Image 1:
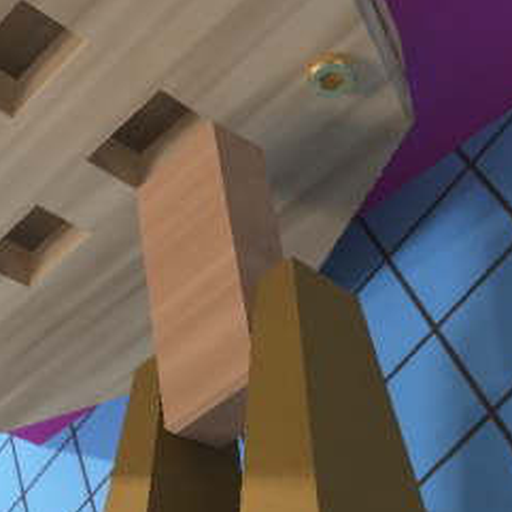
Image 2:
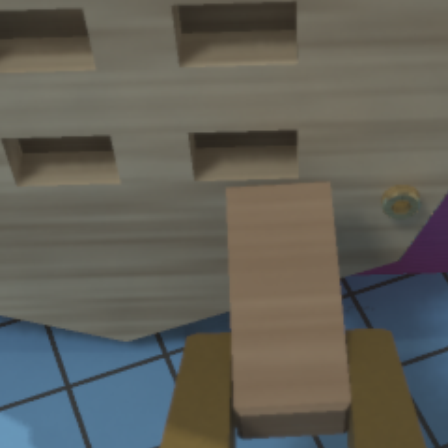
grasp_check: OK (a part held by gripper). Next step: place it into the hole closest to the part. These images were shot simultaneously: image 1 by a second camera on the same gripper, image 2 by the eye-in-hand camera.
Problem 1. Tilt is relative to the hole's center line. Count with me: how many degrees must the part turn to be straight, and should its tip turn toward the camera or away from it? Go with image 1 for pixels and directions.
2.3 degrees, away from the camera.

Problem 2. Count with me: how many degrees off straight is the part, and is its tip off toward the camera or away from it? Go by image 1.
2.3 degrees, toward the camera.

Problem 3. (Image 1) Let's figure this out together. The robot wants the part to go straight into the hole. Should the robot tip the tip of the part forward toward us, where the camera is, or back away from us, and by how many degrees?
Back away from us, 2.3 degrees.

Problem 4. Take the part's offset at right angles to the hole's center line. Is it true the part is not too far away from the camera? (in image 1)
Yes

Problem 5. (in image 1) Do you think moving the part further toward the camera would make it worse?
Yes

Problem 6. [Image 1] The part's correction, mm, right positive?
-4.5 mm

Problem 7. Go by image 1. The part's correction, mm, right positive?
-4.5 mm

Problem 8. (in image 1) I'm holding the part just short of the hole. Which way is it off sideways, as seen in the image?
Right.

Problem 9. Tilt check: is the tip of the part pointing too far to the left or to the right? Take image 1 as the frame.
left
